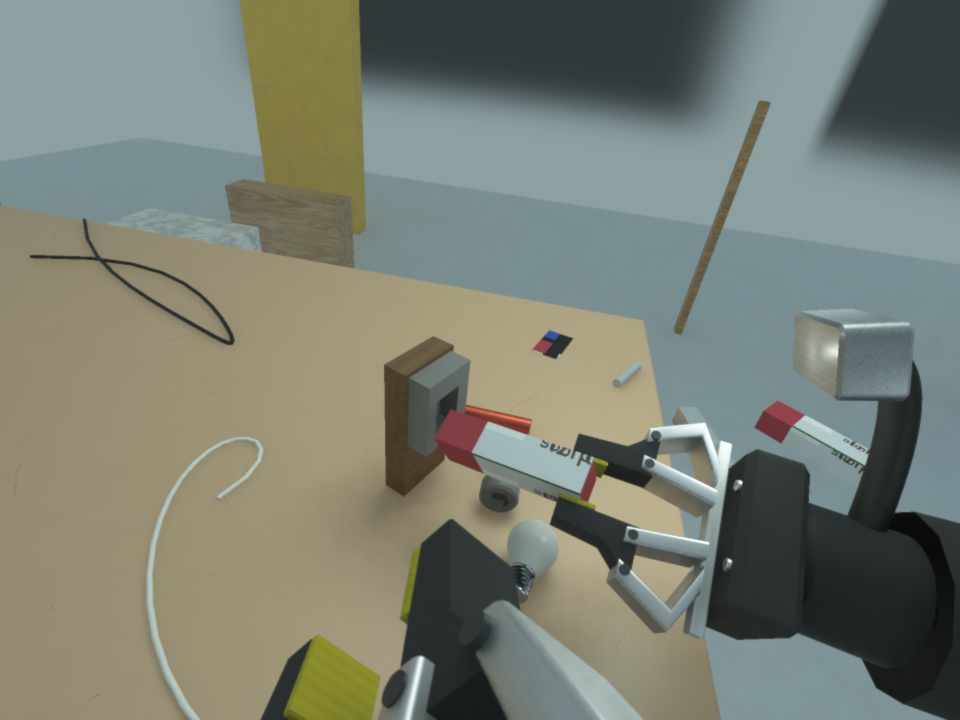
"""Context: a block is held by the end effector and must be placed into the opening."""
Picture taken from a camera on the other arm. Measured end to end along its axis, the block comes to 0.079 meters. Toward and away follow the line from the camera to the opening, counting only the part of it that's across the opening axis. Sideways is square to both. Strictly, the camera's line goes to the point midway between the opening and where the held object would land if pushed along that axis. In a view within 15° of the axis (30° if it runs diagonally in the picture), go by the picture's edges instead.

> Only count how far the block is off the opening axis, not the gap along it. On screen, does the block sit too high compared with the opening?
No
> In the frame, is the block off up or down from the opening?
down
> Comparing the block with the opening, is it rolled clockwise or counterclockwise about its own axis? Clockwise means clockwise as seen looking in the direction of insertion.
Counterclockwise
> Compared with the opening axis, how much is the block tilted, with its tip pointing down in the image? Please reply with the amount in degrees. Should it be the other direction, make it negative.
+8.3
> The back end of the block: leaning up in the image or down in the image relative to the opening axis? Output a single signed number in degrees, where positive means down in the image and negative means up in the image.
-8.3
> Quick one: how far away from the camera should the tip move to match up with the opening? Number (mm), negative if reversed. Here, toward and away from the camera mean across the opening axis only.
+8.3
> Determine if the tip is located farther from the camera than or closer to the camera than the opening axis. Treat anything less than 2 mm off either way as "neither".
Closer
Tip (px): [450, 435]
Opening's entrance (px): [446, 412]
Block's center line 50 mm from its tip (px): [532, 465]
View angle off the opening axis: 63.9 deg
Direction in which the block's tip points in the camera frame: [-0.86, -0.23, 0.45]
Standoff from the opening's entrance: 12.4 mm
